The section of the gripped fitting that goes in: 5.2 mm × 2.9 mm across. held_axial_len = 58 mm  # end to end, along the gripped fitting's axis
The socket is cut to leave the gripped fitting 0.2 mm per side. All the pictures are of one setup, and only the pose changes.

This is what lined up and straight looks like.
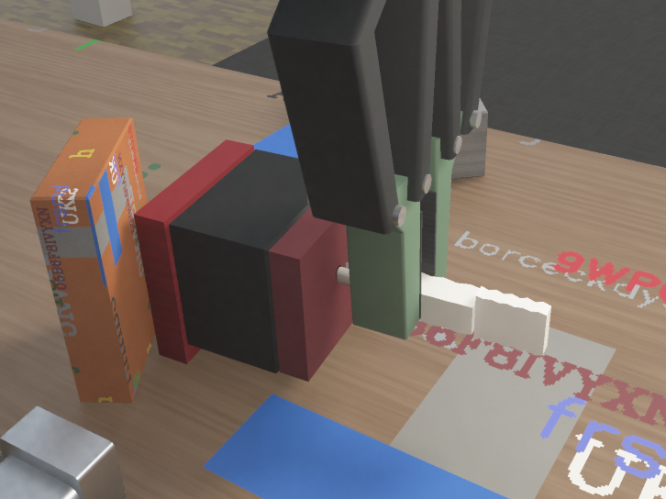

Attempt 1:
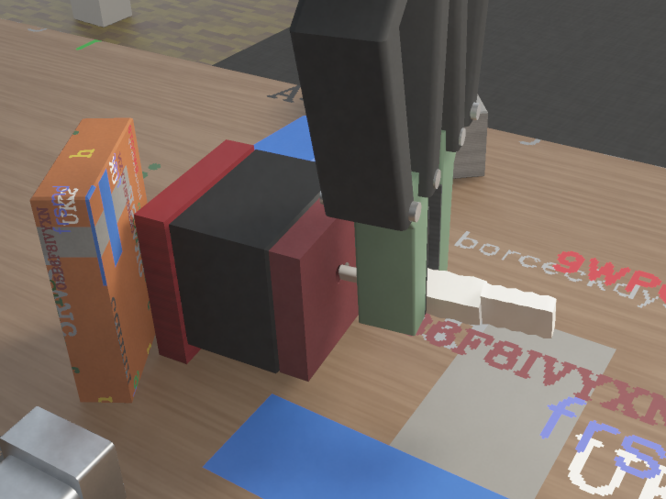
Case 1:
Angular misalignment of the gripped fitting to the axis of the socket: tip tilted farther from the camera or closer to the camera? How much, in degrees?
4° closer

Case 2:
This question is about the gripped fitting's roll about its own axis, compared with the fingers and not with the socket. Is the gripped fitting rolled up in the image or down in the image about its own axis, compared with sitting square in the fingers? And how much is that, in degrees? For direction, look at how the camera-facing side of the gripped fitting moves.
20° down

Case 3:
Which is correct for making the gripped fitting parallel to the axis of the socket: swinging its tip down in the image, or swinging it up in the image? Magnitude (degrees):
2° up

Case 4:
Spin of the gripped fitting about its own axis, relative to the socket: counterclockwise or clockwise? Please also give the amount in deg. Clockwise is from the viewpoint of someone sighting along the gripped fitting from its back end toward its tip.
20° counterclockwise

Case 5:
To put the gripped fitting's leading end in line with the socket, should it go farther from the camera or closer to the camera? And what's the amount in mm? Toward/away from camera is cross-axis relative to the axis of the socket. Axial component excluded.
0.8 mm farther

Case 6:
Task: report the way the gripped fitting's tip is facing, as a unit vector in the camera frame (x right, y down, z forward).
[-0.91, -0.17, 0.37]

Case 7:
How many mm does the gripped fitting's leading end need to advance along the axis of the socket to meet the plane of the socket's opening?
0.8 mm

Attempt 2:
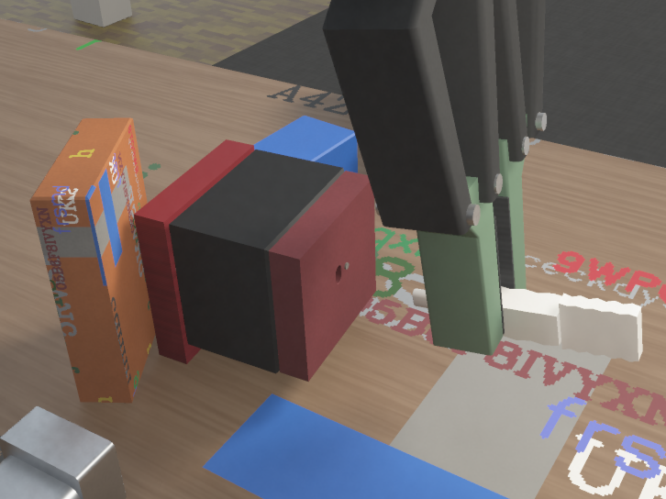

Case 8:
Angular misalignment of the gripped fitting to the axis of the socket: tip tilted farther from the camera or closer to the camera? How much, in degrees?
7° farther

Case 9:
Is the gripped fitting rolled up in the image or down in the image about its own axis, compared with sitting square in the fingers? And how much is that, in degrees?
2° down

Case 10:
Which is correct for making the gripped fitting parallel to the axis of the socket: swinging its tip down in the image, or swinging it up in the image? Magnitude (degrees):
5° up

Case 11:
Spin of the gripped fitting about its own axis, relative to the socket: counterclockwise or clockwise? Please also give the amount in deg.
0°

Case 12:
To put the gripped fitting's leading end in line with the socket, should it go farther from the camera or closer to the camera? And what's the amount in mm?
1.6 mm closer

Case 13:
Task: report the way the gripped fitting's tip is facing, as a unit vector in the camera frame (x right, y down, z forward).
[-0.84, -0.09, 0.54]

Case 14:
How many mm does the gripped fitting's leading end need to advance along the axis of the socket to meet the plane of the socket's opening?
22.3 mm

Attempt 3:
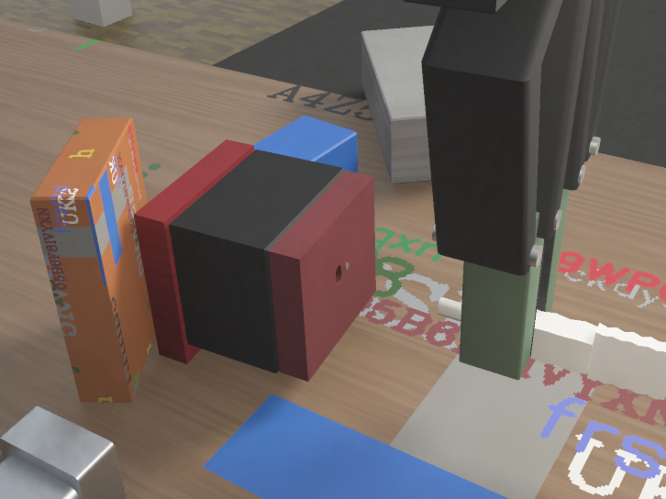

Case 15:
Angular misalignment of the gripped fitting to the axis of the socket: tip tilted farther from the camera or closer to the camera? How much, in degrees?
1° closer

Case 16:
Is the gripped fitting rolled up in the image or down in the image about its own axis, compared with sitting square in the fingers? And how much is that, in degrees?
6° up

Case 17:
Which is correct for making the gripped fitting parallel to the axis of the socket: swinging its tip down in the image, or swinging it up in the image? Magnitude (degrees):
1° down

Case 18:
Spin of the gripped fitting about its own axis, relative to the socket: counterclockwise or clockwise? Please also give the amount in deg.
6° clockwise

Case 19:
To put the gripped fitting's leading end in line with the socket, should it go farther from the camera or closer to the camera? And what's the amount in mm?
0.5 mm closer

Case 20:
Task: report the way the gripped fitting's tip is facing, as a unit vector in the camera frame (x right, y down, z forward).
[-0.88, -0.22, 0.43]

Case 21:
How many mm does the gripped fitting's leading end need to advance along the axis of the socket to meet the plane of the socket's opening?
29.7 mm

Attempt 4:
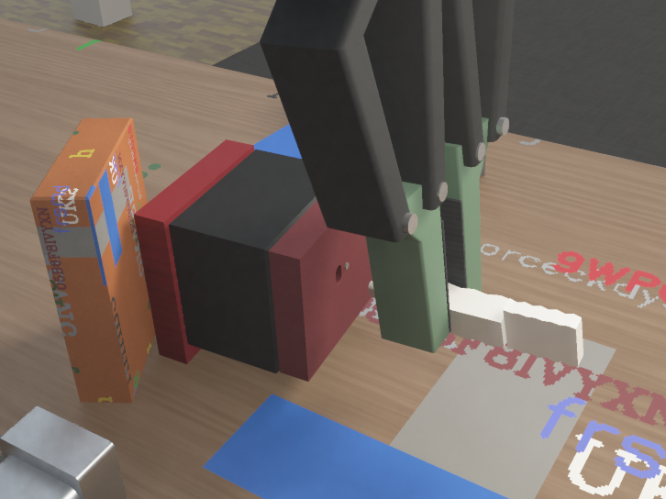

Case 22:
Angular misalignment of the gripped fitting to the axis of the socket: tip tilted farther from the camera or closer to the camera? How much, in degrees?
7° farther

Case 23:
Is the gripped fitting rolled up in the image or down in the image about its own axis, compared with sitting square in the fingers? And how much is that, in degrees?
8° down

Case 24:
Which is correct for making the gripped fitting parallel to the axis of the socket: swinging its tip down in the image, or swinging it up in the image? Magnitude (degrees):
1° up

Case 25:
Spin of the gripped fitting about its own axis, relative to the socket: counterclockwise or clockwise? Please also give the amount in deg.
8° counterclockwise

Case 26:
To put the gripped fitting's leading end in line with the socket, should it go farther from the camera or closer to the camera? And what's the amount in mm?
2.6 mm closer

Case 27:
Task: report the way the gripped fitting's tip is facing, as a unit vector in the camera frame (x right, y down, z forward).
[-0.82, -0.17, 0.55]

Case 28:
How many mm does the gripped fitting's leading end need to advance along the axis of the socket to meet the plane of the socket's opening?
9.4 mm

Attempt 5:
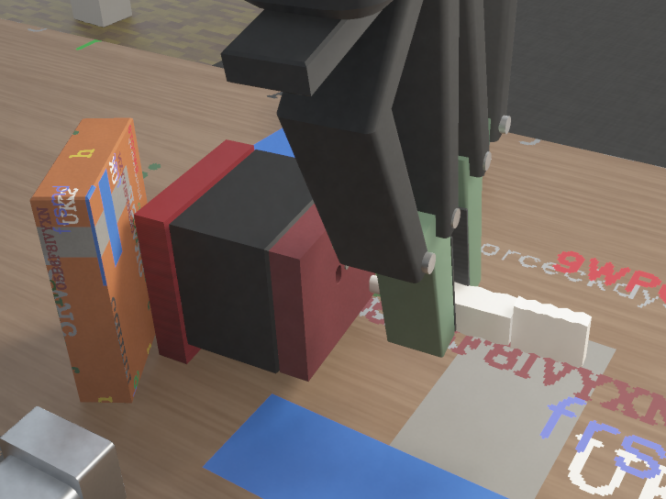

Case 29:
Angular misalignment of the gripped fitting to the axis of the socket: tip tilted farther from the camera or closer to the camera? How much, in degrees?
0°

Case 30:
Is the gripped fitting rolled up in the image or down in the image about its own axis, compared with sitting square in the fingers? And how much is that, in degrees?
10° up

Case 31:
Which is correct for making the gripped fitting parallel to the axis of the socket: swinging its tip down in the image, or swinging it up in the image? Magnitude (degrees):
0°

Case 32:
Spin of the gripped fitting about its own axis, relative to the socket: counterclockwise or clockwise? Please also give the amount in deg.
0°

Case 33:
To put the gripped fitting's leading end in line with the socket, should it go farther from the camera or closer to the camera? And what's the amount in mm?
0.0 mm

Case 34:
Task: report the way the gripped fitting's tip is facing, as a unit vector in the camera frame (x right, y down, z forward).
[-0.88, -0.20, 0.44]

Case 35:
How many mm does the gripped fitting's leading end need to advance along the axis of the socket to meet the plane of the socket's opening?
9.9 mm

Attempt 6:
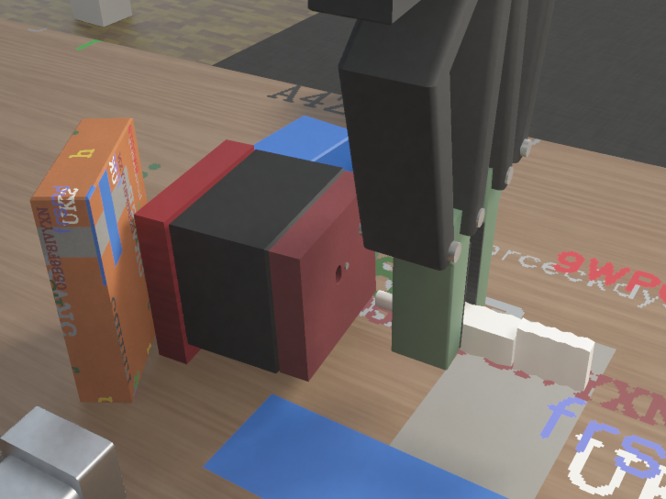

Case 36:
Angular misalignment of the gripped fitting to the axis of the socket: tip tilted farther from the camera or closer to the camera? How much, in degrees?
1° farther

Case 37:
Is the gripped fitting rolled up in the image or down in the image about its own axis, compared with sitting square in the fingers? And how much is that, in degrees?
0°

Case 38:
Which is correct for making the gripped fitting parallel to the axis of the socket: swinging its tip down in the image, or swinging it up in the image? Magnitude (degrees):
2° down

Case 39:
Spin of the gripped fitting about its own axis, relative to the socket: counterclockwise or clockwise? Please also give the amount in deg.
0°

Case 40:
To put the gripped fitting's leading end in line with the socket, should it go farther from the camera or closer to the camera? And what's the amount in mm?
2.8 mm closer

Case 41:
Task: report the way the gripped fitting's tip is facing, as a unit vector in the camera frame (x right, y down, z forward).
[-0.85, -0.24, 0.47]

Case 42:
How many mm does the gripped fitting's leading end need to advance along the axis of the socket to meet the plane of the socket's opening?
11.7 mm

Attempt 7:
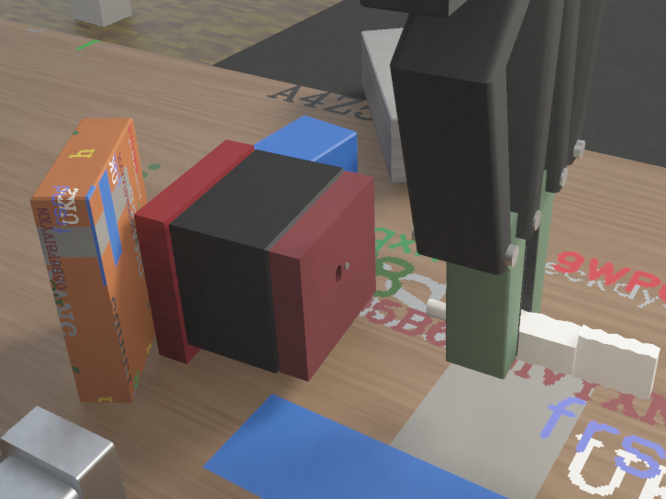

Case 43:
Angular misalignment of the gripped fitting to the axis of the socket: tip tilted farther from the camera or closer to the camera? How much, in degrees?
1° farther

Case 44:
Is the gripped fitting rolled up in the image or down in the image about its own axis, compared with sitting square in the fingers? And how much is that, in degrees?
0°

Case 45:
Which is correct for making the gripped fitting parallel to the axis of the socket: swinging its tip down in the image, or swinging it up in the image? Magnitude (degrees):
1° down

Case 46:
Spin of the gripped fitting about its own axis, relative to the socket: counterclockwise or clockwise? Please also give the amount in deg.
0°

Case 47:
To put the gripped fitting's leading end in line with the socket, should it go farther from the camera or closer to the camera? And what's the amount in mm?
2.3 mm closer

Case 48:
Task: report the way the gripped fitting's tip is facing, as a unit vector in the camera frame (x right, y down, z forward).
[-0.86, -0.22, 0.46]

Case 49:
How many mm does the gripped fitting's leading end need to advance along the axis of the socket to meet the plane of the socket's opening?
26.3 mm
